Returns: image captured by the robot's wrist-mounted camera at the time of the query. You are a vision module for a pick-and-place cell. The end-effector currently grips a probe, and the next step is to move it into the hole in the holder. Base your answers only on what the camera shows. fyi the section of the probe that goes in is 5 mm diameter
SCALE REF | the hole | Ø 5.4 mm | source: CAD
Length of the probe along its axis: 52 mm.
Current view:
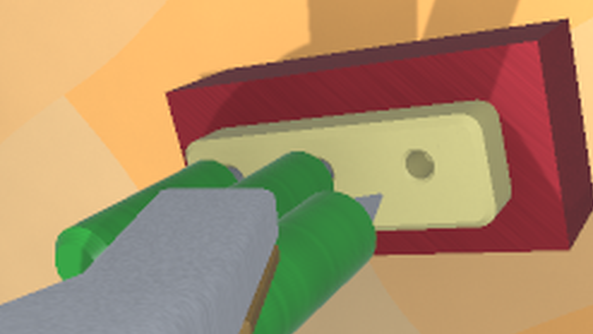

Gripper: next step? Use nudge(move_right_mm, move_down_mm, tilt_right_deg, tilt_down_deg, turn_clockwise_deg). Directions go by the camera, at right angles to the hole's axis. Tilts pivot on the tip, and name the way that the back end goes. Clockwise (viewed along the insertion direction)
nudge(0.1, 0.1, 0, 0, 0)
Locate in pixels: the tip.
[380, 195]
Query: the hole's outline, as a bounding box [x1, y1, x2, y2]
[403, 152, 431, 180]
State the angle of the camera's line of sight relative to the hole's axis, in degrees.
30
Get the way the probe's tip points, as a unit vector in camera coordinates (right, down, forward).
[0.40, -0.33, 0.86]
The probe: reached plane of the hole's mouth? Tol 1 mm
no
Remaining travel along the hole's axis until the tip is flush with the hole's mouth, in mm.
15.6 mm
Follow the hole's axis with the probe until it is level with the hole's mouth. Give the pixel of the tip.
[417, 165]
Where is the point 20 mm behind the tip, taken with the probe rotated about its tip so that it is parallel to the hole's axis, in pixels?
[321, 244]
